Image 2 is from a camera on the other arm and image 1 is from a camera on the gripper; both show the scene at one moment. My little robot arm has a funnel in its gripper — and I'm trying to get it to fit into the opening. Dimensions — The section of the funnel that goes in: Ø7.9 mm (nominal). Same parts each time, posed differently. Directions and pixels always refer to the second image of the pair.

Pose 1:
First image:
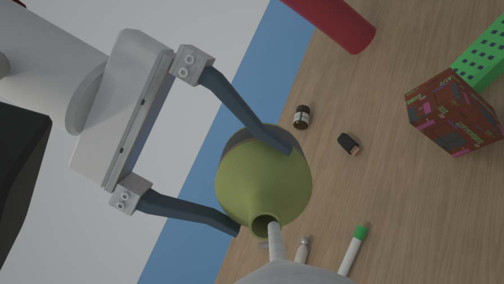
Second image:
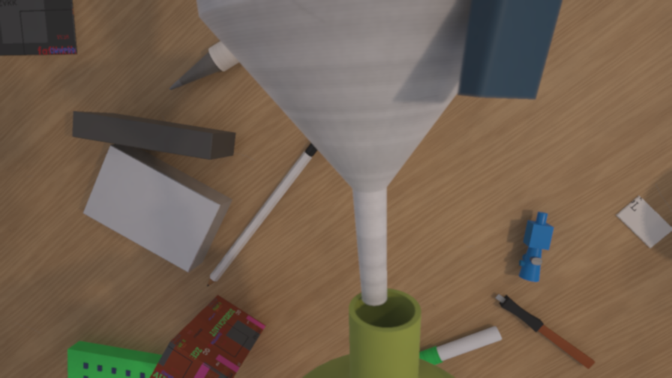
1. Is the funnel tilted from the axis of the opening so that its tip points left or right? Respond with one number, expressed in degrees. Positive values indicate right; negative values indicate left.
2
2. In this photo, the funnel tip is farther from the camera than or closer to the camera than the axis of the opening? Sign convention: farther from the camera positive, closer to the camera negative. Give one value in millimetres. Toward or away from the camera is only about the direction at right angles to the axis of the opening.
3.6
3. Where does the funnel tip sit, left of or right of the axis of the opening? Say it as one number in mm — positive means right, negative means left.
-2.5
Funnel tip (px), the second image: x=374, y=298

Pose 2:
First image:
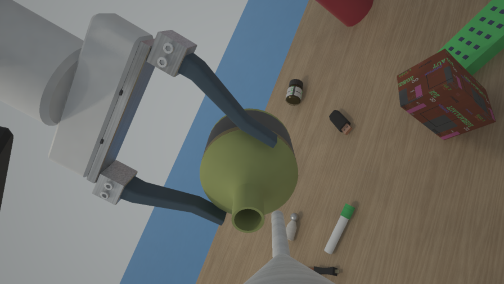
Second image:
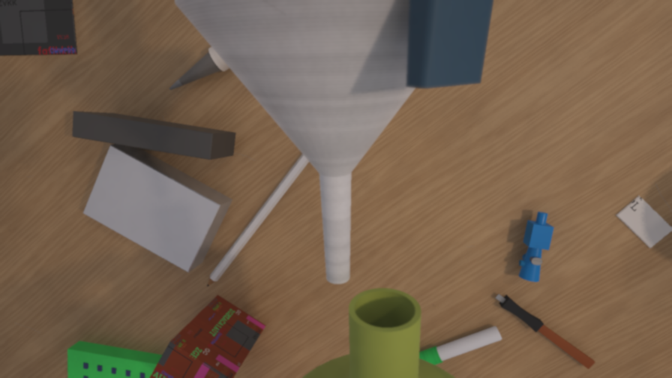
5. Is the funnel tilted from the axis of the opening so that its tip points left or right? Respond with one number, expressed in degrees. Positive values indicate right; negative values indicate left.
0
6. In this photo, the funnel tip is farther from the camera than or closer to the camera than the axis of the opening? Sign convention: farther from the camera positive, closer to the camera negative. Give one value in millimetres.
10.7
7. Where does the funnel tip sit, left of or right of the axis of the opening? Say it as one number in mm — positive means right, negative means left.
-11.8
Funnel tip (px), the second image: x=338, y=277

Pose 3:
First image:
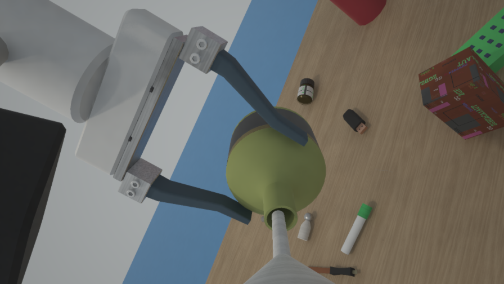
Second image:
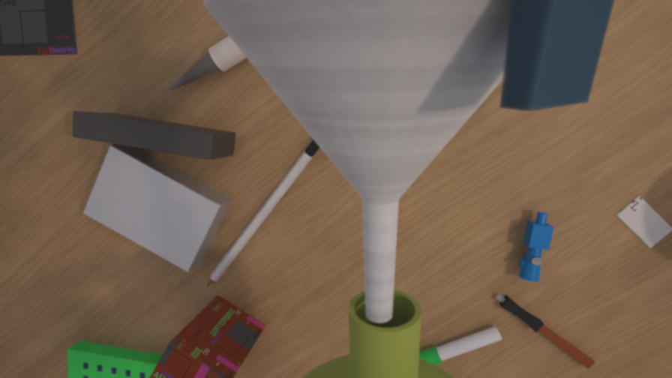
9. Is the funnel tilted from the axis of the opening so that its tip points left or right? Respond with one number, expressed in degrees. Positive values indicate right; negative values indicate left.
0
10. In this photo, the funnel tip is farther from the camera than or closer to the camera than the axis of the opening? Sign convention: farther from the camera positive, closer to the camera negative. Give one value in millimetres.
-2.8
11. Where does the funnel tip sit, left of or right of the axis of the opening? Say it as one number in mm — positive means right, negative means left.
-1.3
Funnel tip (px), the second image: x=379, y=314

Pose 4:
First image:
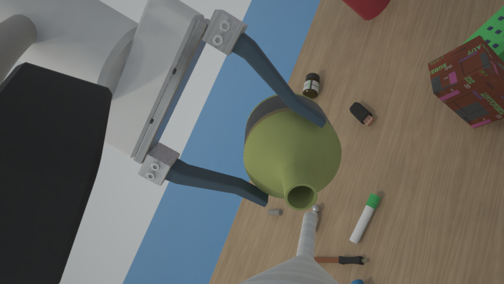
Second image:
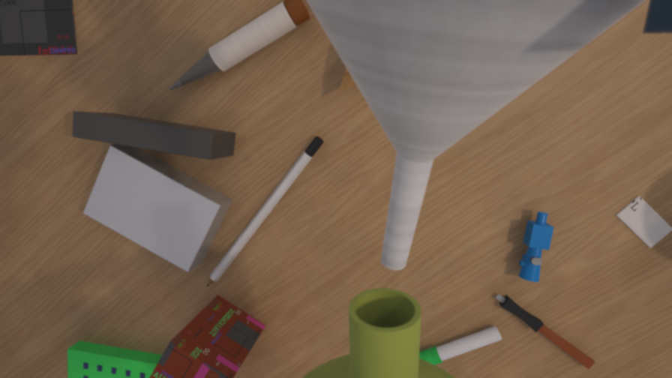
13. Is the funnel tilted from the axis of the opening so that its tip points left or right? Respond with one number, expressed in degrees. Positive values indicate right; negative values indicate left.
-8
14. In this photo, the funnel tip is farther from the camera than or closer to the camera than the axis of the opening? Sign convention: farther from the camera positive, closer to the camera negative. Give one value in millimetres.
5.6
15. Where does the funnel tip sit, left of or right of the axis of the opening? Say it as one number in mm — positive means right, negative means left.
2.0
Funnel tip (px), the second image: x=393, y=261

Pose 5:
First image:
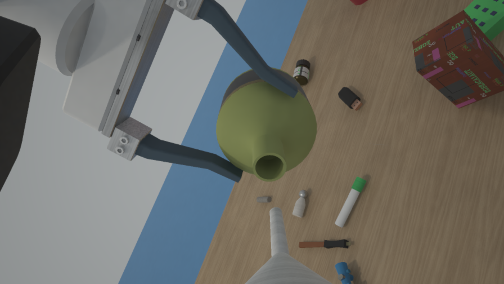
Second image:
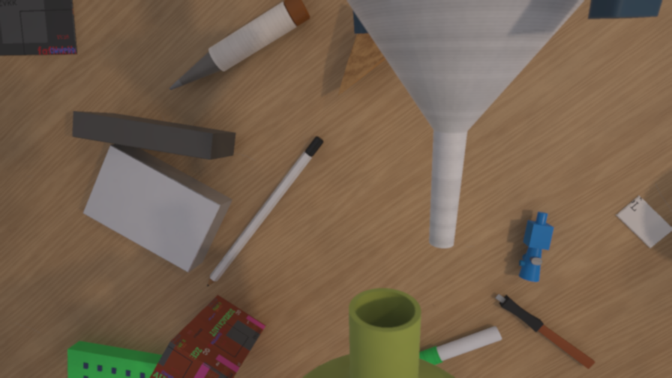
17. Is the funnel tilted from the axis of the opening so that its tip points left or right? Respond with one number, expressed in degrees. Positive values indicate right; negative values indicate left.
-1
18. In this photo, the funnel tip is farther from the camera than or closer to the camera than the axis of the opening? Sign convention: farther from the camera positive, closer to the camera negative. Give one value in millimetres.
14.9
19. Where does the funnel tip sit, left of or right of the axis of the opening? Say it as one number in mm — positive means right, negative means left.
13.4
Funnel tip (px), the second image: x=441, y=242
